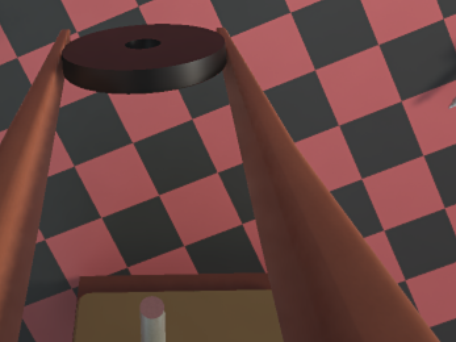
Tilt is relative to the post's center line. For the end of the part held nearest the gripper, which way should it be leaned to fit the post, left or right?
right

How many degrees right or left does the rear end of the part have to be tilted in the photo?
2° right.

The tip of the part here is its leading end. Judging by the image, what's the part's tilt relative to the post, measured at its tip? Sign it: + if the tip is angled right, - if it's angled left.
2°

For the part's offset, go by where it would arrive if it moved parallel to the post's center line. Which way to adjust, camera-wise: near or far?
Far.

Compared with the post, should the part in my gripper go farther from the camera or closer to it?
It should go farther from the camera.

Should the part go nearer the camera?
No

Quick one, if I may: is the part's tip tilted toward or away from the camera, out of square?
Toward

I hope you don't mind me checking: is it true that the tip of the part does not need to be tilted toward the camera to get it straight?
Yes

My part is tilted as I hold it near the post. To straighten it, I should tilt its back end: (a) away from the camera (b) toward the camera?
b
